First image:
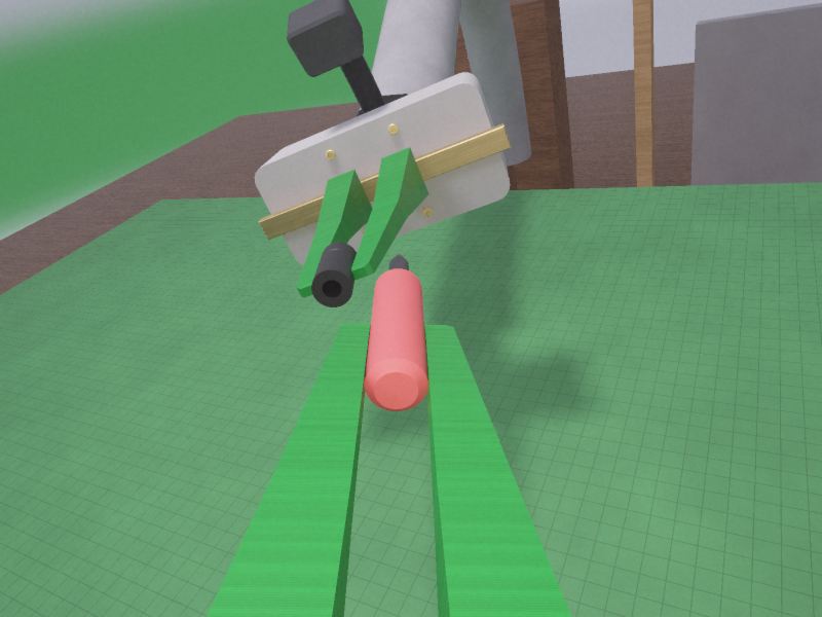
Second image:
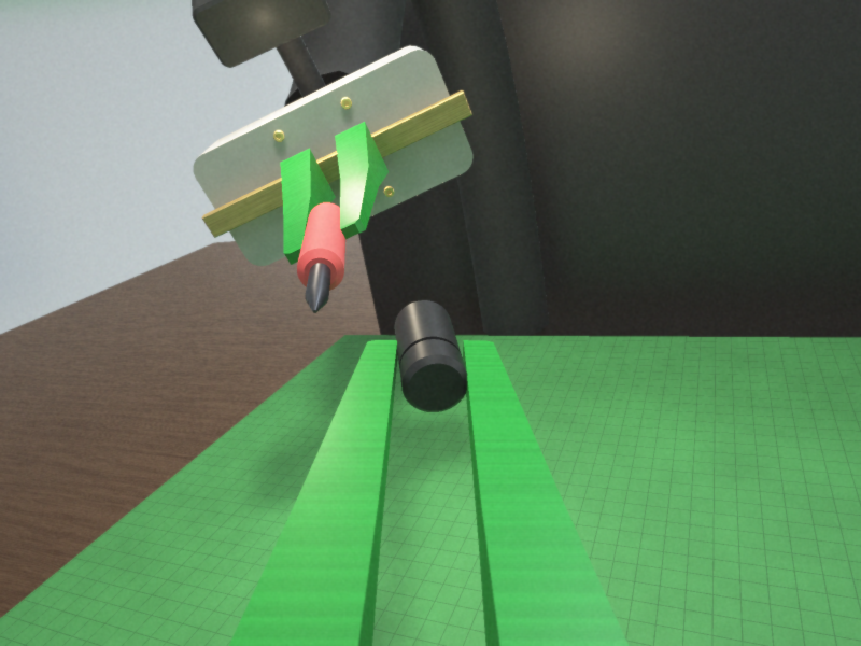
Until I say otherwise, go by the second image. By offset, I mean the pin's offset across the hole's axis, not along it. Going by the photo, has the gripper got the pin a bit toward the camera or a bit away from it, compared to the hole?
A bit toward the camera, 3 mm.
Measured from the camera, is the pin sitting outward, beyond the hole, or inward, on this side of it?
Inward
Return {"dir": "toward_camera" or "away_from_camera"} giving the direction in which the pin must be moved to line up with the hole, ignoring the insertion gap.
{"dir": "away_from_camera"}
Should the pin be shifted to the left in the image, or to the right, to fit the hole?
It should be shifted to the right.
